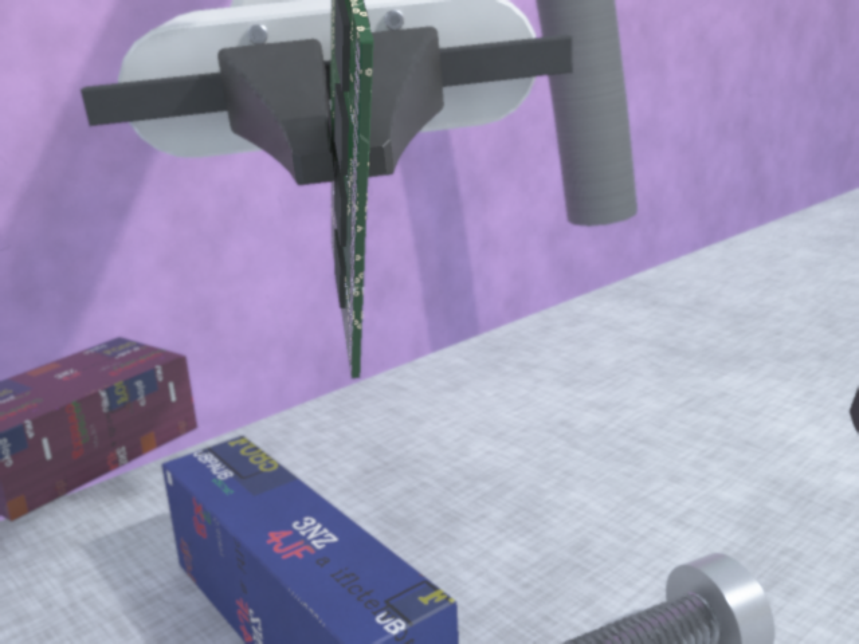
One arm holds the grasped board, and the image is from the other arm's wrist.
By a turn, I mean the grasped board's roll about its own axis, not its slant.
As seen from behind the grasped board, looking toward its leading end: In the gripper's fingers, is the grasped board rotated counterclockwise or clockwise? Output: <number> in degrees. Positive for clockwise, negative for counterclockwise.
-7
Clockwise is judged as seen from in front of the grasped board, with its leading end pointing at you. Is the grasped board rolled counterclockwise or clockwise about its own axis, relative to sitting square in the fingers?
Clockwise
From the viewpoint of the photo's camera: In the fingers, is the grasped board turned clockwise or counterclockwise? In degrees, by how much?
7 deg clockwise
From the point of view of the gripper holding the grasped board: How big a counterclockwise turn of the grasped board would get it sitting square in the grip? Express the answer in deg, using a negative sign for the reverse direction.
-7
